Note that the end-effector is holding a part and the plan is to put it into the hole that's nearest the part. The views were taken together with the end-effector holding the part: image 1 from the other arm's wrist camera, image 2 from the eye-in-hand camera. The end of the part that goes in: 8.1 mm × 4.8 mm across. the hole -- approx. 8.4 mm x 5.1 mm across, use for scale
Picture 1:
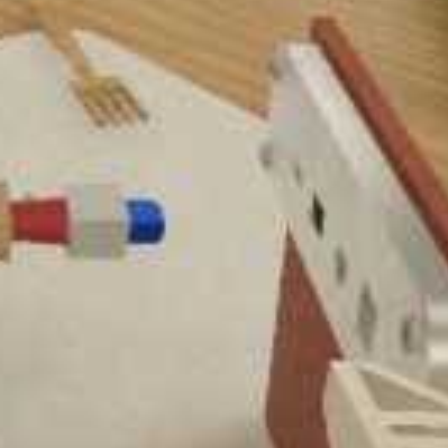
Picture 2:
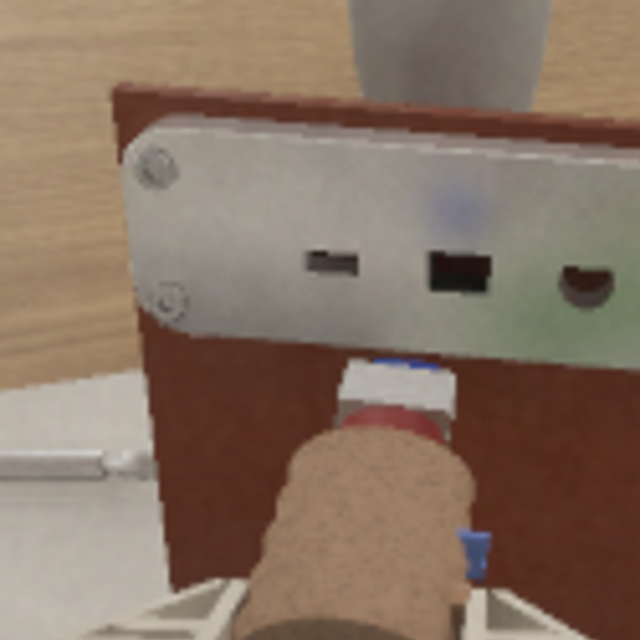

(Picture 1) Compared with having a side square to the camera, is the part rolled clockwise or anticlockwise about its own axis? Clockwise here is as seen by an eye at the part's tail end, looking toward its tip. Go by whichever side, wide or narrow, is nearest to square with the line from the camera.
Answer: clockwise
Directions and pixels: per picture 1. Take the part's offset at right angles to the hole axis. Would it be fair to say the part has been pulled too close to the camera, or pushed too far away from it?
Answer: pushed
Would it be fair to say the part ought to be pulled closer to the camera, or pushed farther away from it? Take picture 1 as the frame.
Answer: pulled
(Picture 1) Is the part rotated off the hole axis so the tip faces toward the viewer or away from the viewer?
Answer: away
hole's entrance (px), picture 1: [317, 215]
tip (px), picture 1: [161, 222]
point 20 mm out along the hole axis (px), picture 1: [207, 217]
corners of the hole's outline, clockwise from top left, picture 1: [314, 192], [324, 213], [320, 239], [311, 217]
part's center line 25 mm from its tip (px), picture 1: [26, 221]
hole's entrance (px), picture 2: [458, 273]
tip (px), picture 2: [406, 375]
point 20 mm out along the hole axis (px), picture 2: [442, 331]
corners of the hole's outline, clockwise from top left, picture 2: [429, 253], [488, 258], [486, 292], [428, 288]
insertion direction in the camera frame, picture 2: [0.08, -0.58, 0.81]
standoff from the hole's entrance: 27.7 mm
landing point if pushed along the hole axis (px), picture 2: [431, 290]
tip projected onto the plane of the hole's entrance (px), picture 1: [311, 220]
